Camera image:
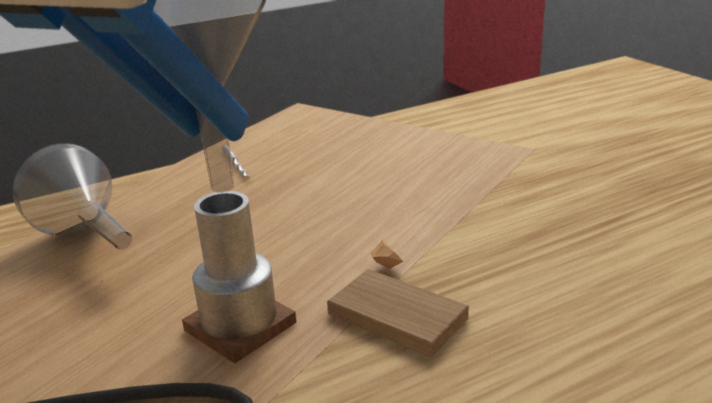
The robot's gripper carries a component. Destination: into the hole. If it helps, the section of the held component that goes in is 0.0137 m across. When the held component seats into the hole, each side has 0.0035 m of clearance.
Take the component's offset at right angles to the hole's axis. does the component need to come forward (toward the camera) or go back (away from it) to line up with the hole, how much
forward, 4 mm

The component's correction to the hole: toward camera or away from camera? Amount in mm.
Toward camera, 4 mm.

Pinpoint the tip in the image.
(222, 187)

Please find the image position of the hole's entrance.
(221, 203)

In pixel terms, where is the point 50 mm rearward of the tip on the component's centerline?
(207, 86)

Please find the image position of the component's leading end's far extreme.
(221, 182)

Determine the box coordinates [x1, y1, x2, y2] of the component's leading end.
[211, 182, 234, 192]

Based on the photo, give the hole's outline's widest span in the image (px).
44 px

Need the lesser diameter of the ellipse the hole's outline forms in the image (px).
19 px

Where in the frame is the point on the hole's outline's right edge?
(243, 199)

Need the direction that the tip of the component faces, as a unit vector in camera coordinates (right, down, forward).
[0.05, 0.89, 0.46]

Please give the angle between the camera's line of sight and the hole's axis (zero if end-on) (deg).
63.4°

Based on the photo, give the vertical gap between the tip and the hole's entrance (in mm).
6 mm

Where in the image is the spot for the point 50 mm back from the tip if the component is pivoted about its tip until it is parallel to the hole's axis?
(207, 86)

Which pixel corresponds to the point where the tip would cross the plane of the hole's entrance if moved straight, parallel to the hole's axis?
(224, 199)
